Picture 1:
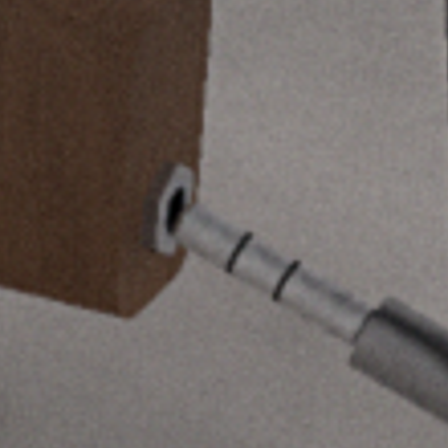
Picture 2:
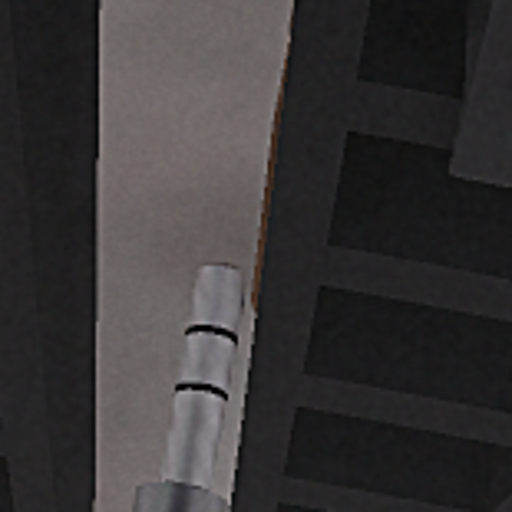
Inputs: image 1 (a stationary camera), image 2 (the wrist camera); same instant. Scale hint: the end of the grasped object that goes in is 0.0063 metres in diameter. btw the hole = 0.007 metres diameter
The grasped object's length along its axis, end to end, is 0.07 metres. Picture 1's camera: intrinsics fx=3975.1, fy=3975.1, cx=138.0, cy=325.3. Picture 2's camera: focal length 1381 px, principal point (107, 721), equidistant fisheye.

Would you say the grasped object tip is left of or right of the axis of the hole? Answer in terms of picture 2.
left

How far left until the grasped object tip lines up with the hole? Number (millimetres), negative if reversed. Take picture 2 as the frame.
-16.9

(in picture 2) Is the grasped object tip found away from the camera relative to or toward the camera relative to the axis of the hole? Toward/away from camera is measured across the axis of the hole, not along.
toward

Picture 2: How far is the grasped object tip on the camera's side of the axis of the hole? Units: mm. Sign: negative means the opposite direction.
7.4

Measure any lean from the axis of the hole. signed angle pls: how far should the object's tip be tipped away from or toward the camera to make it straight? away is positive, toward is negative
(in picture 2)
+19°
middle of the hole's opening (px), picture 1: (175, 210)
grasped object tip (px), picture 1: (181, 218)
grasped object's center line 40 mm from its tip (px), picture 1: (432, 367)
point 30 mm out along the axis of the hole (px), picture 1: (373, 258)
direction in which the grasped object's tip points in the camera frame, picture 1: [-0.84, -0.51, 0.16]
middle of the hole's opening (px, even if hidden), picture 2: (355, 290)
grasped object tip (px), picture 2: (223, 270)
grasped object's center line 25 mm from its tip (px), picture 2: (189, 457)
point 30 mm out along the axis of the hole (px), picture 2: (331, 471)
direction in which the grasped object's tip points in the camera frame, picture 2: [0.18, -0.98, 0.09]
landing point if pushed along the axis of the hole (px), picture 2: (232, 228)
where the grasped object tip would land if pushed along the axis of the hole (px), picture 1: (130, 205)

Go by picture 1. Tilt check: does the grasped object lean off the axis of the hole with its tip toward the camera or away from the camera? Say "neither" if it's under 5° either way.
toward

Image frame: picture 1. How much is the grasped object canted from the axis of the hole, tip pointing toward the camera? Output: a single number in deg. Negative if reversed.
9

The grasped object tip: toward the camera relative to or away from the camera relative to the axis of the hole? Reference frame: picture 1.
toward

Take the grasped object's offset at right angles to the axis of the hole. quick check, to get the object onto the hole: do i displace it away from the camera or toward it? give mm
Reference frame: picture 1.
away from the camera, 18.4 mm
